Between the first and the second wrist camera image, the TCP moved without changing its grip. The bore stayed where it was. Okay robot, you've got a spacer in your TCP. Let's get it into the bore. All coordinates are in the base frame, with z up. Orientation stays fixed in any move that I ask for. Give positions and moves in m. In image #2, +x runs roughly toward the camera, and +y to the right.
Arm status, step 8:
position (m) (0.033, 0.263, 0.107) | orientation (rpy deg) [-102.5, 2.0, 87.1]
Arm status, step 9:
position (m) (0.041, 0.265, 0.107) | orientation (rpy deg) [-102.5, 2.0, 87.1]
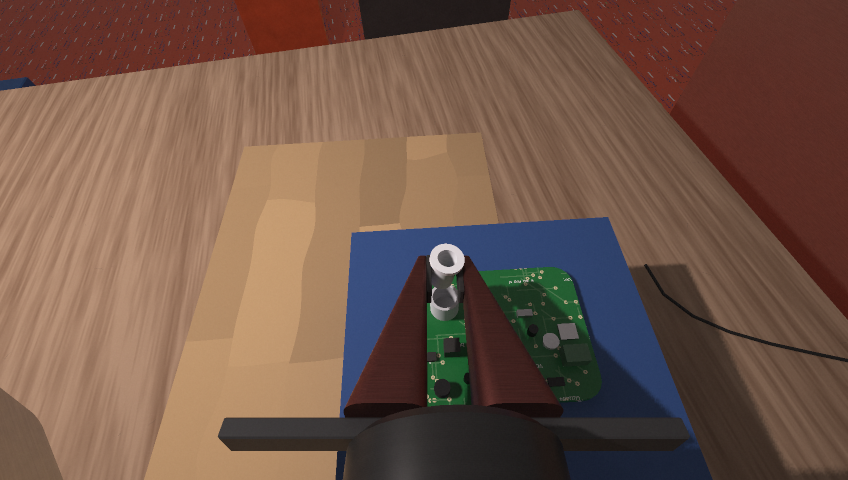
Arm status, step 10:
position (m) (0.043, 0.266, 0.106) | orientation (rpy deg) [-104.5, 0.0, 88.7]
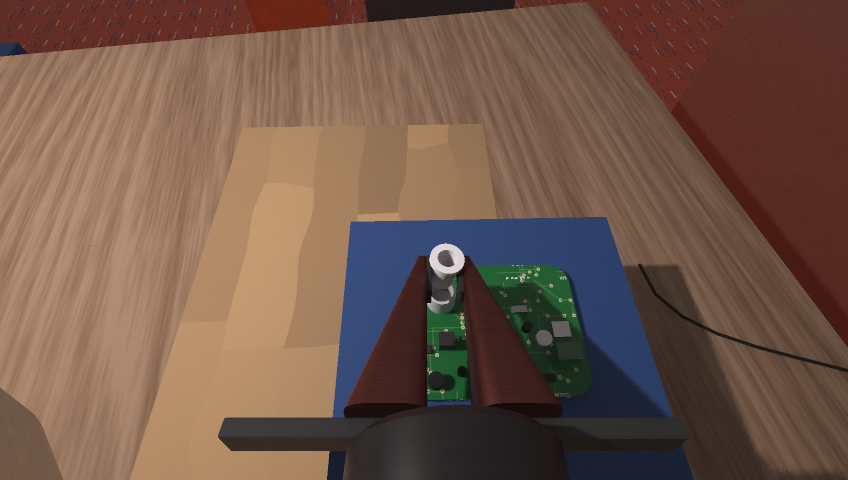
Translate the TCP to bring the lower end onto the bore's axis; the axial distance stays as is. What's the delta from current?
(0.001, 0.001, 0.000)

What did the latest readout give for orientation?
[-104.5, 0.0, 88.7]

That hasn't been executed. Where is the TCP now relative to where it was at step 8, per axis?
(0.010, 0.003, -0.001)
